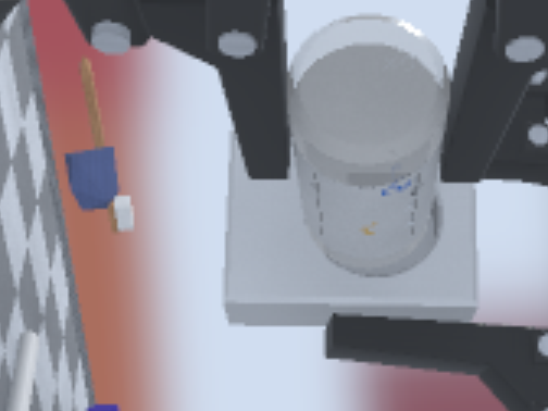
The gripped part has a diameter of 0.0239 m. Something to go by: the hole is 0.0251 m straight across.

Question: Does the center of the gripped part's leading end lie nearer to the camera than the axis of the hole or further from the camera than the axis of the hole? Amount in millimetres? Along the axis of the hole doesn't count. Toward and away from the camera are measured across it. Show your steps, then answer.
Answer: Leading end at (366, 212), hole at (375, 213)
Gap along the axis ≈ 5.9 mm
Pushed straight in, it lands at (365, 224)
Its miss has a component of 12.2 px nearer to the camera
Scale that way ≈ 4.72 px/mm
Offset = 12.2 / 4.72 = 2.6 mm
Answer: 2.6 mm nearer
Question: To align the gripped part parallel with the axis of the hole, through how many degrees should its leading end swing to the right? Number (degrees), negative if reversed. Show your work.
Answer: Leading end at (366, 212)
30 mm back along its center line: (367, 142)
If it were straight, that would be at (375, 137)
The difference has a component of 7.8 px to the left
At about 6.19 px/mm, that's 7.8 / 6.19 = 1.3 mm
Its back end leans asin(1.3 / 30) = 2° that way, so its leading end points to the right
Answer: -2
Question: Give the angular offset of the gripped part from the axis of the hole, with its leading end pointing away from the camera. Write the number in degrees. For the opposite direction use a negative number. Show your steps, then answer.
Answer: If it were straight, the gripped part would be seen about 24° from end-on
It's seen about 22° from end-on
Its back end leans 24 - 22 = 2° nearer to the camera, so its leading end points further from the camera
Answer: 2
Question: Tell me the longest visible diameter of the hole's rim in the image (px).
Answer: 127
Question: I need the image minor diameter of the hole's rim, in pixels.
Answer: 117
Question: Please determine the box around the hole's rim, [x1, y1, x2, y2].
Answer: [312, 156, 439, 272]
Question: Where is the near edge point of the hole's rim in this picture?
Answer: (368, 272)
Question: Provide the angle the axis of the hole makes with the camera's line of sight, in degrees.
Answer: 24
